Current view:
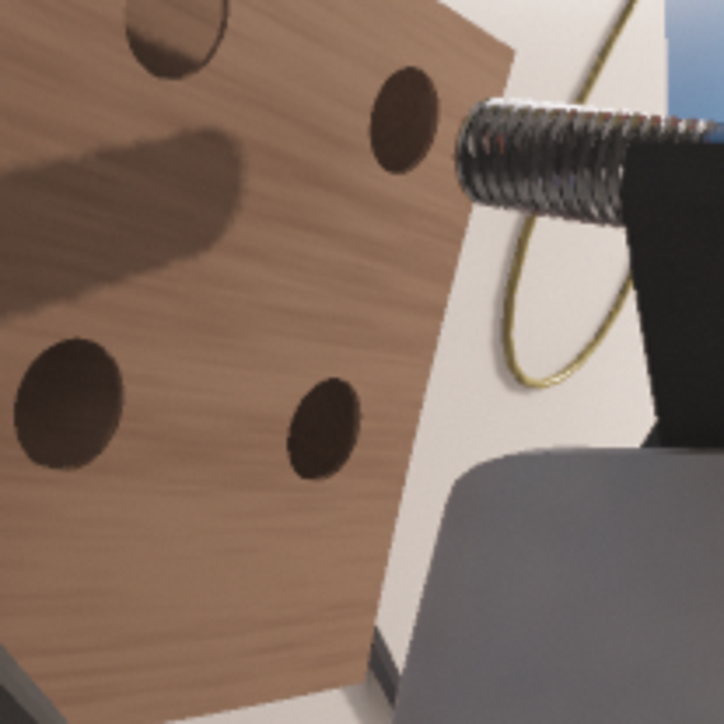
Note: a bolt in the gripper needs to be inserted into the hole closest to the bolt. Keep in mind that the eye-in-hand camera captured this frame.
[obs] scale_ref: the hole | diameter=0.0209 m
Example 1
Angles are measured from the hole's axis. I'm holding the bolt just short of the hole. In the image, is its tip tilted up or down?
Down
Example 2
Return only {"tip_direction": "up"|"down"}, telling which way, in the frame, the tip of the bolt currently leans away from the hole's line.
{"tip_direction": "down"}
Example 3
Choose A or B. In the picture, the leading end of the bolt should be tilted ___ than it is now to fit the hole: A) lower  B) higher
B
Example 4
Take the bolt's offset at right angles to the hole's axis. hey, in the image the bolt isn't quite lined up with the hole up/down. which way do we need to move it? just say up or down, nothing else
up
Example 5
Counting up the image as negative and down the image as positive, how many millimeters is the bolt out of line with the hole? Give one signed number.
+2 mm
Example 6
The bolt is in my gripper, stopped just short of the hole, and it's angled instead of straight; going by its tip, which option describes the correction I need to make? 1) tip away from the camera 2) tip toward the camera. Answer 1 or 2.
2
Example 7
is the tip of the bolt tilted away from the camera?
yes
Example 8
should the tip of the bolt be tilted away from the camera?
no
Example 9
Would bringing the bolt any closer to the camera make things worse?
Yes
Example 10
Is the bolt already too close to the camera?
Yes
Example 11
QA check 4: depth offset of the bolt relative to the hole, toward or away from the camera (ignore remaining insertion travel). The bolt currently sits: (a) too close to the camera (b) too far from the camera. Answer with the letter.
a
